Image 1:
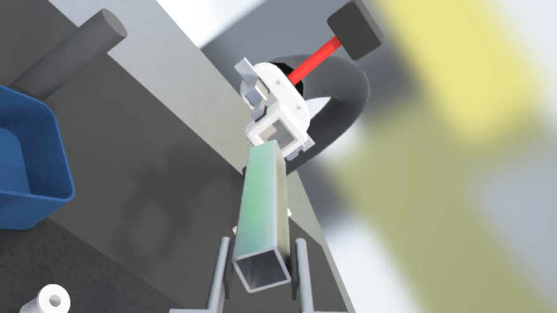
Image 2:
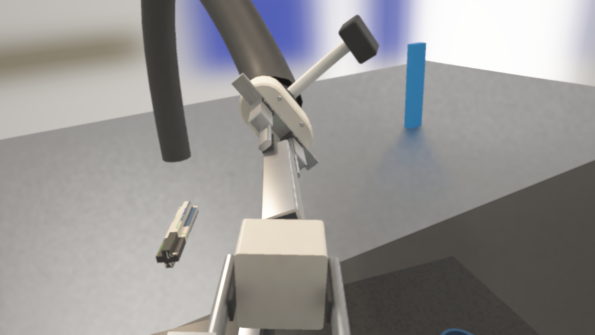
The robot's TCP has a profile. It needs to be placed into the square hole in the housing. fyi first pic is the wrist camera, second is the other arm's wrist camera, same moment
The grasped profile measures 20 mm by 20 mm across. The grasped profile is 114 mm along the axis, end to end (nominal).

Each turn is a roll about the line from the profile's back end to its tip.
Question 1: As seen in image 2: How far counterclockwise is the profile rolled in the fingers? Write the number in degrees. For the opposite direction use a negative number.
-22
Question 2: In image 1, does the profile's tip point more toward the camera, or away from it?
away
